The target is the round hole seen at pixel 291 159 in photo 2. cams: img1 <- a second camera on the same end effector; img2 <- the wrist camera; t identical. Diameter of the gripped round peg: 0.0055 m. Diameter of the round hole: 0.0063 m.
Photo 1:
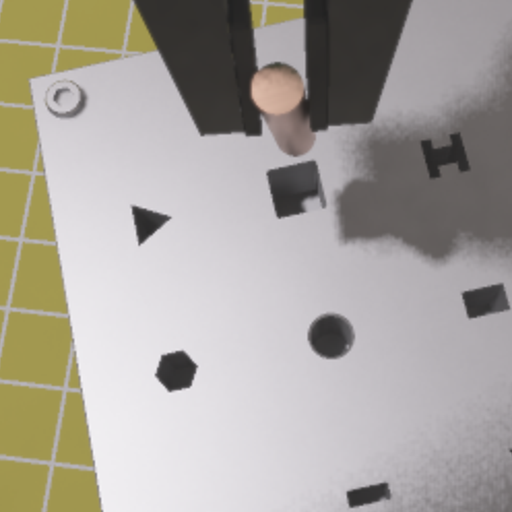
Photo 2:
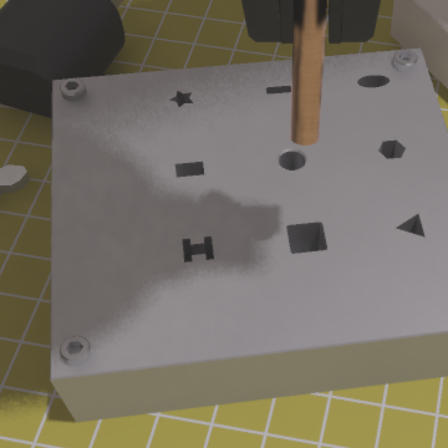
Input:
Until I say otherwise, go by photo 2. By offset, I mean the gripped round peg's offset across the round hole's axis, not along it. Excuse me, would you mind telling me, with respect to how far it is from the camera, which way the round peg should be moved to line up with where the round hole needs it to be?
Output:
Farther from the camera
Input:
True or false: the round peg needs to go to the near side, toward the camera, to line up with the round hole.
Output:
False
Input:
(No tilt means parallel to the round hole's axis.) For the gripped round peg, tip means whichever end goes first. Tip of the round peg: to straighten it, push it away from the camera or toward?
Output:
Away
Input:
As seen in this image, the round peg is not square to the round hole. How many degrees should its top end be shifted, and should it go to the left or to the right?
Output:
2 degrees, to the left
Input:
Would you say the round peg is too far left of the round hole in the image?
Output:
No
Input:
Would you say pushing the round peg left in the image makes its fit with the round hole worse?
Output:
No
